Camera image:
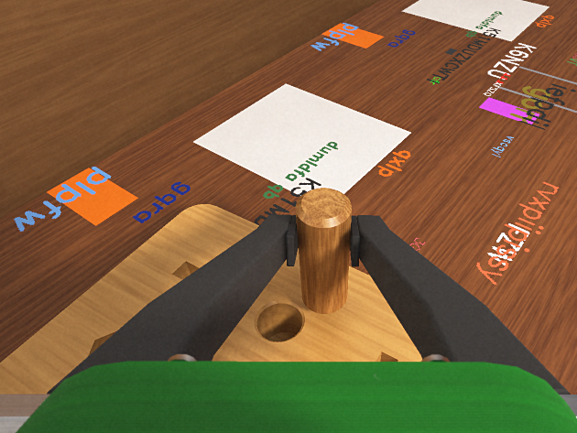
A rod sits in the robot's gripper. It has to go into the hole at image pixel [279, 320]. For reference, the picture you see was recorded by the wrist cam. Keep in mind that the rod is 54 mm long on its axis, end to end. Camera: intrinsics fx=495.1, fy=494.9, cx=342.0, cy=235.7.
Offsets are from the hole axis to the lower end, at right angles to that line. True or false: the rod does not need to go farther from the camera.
True

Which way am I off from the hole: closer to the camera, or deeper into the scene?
Deeper into the scene.

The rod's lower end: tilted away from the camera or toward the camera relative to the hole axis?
Away

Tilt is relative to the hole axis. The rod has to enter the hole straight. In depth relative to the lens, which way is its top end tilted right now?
Toward the lens

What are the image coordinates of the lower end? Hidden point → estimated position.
x=324, y=297

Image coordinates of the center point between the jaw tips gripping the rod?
x=324, y=228

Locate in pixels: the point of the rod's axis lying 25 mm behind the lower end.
x=324, y=258

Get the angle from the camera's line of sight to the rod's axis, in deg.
34

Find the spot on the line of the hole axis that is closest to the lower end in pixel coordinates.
x=278, y=310

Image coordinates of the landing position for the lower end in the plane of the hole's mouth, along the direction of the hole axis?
x=325, y=307
